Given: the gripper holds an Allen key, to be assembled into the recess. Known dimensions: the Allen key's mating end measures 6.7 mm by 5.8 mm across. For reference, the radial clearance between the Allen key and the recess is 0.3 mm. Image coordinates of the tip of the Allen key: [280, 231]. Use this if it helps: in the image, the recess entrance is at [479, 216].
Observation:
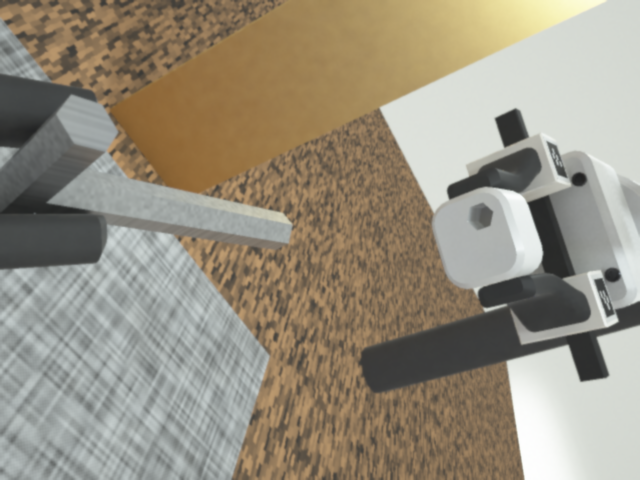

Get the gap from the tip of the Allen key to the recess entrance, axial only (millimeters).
63.4 mm

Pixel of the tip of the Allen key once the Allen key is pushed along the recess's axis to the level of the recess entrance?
[438, 232]

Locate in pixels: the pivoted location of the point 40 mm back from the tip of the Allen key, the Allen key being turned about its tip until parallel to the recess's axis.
[60, 231]

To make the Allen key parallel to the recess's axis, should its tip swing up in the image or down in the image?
Up

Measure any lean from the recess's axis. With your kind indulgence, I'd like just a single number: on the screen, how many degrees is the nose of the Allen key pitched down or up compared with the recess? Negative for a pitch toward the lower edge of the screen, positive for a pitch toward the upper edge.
-7°

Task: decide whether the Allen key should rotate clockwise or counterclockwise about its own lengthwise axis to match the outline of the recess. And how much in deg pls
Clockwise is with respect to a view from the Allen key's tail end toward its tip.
Clockwise, 3°

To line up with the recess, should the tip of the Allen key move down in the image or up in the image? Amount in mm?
Up, 4.4 mm

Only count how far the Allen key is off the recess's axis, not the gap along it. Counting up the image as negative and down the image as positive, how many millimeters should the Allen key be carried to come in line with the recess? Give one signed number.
-4.4 mm

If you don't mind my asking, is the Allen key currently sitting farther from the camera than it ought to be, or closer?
farther

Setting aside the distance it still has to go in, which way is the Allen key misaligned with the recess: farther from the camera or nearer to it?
Farther

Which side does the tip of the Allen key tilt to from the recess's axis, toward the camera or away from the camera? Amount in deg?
Toward, 3°
